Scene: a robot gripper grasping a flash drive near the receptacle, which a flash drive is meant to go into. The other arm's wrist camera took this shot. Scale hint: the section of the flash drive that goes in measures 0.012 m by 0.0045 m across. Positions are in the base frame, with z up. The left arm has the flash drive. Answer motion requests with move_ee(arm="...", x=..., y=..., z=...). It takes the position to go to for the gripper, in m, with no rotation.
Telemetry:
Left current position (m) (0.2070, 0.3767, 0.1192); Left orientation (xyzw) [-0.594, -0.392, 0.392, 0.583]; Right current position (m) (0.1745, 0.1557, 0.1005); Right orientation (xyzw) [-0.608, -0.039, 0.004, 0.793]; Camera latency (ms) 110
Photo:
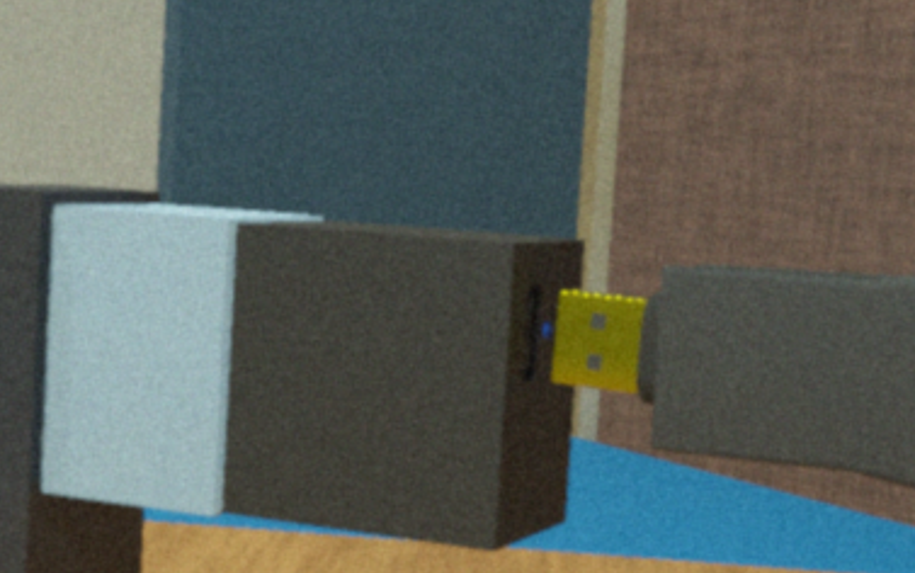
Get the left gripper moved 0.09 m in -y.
move_ee(arm="left", x=0.2070, y=0.2867, z=0.1192)
